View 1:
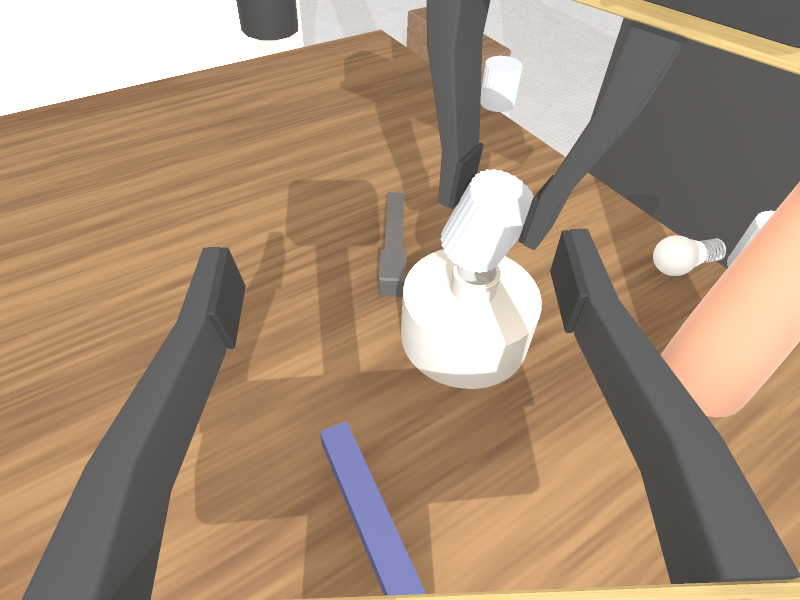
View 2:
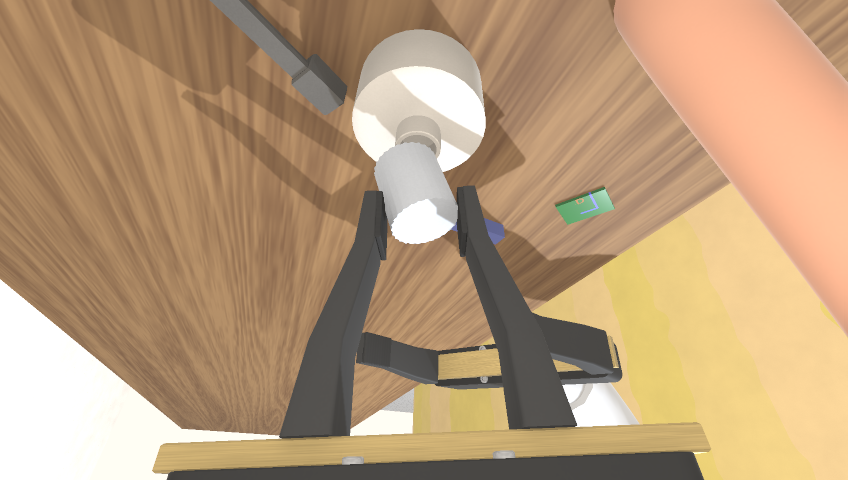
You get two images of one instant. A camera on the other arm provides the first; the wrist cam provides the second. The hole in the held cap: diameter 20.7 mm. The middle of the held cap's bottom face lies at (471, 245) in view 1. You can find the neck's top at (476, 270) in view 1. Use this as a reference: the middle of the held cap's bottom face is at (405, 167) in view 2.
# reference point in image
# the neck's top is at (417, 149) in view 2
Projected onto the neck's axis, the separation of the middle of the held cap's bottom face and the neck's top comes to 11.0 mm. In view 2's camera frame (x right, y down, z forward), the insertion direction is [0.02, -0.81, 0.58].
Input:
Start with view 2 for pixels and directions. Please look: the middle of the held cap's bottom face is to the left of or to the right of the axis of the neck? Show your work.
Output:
Leading end at (405, 167), neck at (417, 149)
Gap along the axis ≈ 11.0 mm
Pushed straight on, it lands at (406, 148)
Its miss has a component of 10.9 px to the left
Scale that way ≈ 2.36 px/mm
Offset = 10.9 / 2.36 = 4.6 mm
=> left

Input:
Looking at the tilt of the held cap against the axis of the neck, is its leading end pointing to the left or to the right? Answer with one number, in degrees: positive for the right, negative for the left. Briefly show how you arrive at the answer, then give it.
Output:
Leading end at (405, 167)
20 mm back along its center line: (418, 203)
If it were straight, that would be at (402, 205)
The difference has a component of 16.2 px to the right
At about 2.67 px/mm, that's 16.2 / 2.67 = 6.1 mm
Its back end leans asin(6.1 / 20) = 18° that way, so its leading end points to the left
=> -18
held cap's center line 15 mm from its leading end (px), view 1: (487, 222)
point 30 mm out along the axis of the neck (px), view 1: (488, 213)
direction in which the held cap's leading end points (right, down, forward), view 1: [-0.28, 0.50, 0.82]
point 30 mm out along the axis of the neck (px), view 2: (415, 204)
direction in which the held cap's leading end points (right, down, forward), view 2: [-0.28, -0.78, 0.56]
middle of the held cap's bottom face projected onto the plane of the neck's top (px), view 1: (467, 265)
